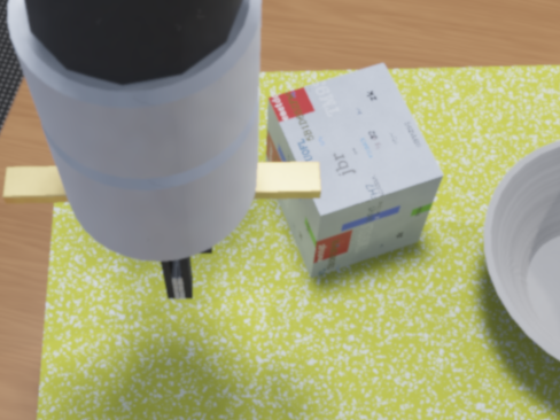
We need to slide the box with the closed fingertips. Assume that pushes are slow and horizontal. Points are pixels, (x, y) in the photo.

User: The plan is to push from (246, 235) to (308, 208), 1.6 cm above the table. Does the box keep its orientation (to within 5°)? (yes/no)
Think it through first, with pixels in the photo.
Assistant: In the photo, it goes mostly right.
The center of mass is at (346, 172). Projected to the push's height, it's at (342, 192).
The push's line passes through the center of mass.
Pushing right, through the center of mass, slides it with almost no turn.
Answer: yes
